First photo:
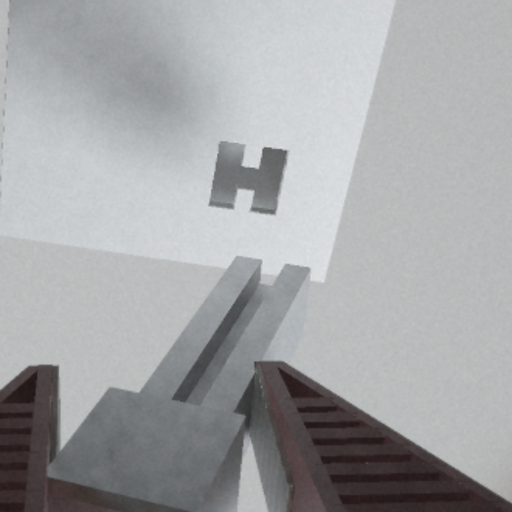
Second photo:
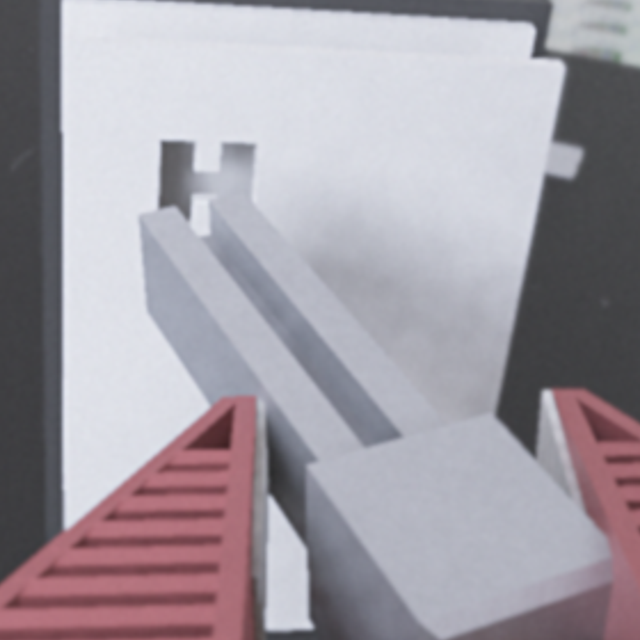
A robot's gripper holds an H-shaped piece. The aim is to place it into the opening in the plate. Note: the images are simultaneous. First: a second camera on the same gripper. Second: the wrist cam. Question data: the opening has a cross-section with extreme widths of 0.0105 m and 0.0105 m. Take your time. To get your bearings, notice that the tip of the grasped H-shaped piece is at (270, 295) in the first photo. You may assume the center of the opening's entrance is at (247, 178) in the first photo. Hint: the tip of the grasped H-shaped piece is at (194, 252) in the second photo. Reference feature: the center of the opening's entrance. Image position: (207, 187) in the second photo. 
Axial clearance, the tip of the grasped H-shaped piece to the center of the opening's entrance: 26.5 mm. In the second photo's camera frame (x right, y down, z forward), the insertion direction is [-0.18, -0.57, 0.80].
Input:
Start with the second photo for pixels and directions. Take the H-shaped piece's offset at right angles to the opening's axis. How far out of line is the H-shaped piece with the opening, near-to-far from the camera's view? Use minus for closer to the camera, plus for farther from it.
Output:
-6.5 mm
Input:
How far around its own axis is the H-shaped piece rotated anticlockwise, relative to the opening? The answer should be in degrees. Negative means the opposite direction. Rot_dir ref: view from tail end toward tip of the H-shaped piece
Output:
6.2
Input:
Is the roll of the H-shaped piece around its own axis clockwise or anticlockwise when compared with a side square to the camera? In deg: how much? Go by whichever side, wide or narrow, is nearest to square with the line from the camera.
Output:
Clockwise, 29.3°
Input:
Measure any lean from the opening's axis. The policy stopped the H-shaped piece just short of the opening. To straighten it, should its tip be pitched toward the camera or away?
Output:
Its tip should be pitched away from the camera.
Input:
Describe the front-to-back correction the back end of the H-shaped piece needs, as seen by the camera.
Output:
Leaning toward the camera
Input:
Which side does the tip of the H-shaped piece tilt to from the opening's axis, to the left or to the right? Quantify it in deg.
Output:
Left, 15.6°
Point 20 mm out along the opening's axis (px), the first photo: (250, 232)
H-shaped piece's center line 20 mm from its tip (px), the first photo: (229, 364)
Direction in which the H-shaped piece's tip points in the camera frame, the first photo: [0.35, -0.49, 0.80]
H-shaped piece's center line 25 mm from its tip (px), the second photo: (305, 397)
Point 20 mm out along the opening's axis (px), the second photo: (224, 275)
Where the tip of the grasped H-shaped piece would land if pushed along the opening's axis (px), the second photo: (175, 136)
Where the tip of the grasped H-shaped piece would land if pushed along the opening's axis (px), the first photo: (264, 216)
